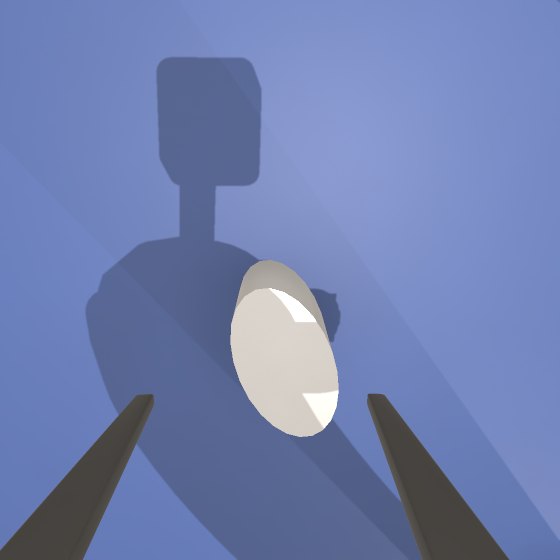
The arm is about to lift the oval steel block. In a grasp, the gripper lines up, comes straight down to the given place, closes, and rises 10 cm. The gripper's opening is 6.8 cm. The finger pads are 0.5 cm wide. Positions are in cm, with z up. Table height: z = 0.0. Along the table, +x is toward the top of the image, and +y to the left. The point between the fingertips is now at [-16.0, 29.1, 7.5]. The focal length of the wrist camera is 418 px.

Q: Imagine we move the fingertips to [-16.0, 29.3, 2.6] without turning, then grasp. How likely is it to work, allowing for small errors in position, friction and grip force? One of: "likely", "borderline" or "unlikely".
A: borderline
